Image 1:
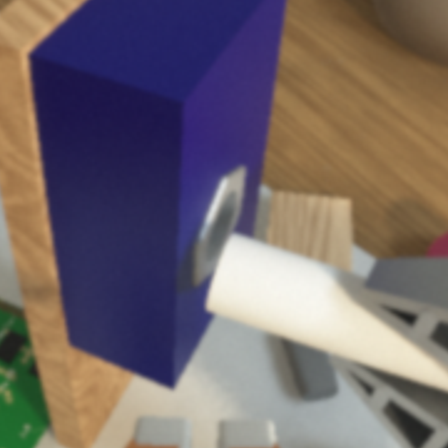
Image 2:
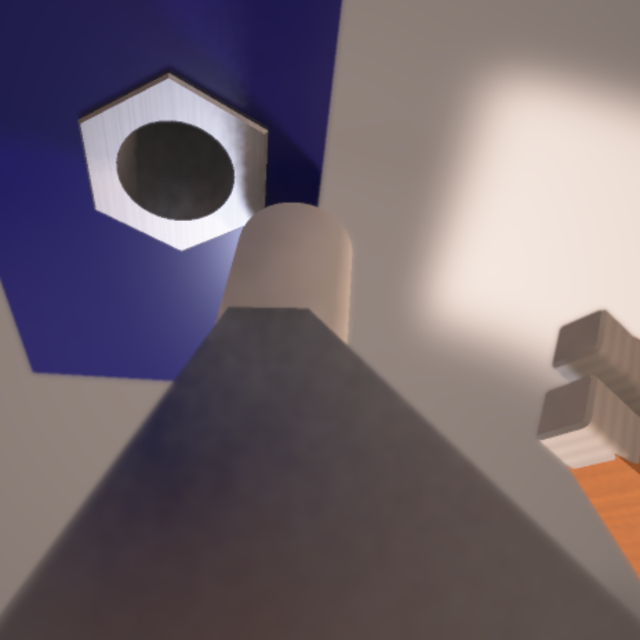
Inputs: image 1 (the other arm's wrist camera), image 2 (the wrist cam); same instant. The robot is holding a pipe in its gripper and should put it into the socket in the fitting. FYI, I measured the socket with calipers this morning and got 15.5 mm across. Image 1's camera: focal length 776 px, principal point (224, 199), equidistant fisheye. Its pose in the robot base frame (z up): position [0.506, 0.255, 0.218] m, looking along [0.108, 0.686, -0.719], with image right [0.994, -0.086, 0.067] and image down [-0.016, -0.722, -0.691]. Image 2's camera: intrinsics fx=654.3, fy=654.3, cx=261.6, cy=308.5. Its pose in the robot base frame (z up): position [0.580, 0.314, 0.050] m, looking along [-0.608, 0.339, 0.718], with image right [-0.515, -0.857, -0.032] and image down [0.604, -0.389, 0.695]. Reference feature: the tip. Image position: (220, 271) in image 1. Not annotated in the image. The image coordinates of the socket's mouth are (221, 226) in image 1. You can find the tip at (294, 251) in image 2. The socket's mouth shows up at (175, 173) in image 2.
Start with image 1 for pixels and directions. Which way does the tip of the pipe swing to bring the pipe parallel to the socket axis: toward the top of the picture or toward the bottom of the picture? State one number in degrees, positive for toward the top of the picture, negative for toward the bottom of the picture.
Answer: 1

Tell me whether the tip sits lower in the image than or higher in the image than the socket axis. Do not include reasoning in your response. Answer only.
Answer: lower

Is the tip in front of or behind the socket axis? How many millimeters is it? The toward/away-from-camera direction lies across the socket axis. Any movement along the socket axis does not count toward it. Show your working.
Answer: Image 1: tip at (220, 271), socket at (221, 226)
Image 2: tip at (294, 251), socket at (175, 173)
Let g be the gap along the axis, d the offset away from image 1's camera, and s the offset downward in image 1
s ≈ 8.3 mm
In image 1 it looks 2.6 mm out along the axis: 0.98 g + 0.22 d - 0.01 s = 2.6
In image 2 it looks 17.4 mm across the axis (right is positive): -0.81 d + 0.59 s = 17.4
Solving: g = 6.2 mm, d = -15.4 mm
Final answer: 15.4 mm in front

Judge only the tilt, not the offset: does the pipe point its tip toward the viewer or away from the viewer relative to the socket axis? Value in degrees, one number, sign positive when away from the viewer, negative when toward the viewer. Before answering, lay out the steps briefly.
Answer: If it were straight, the pipe would be seen about 78° from end-on
It's seen about 85° from end-on
Its rear end leans 85 - 78 = 7° away from the viewer, so its tip points toward the viewer
Final answer: -7
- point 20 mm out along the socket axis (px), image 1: (313, 259)
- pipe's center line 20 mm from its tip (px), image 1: (323, 306)
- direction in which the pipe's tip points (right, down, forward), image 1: [-0.94, -0.32, 0.12]
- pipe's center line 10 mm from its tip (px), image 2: (286, 300)
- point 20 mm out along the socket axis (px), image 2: (149, 278)
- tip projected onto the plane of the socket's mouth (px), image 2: (295, 222)
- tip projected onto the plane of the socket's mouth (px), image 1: (189, 260)
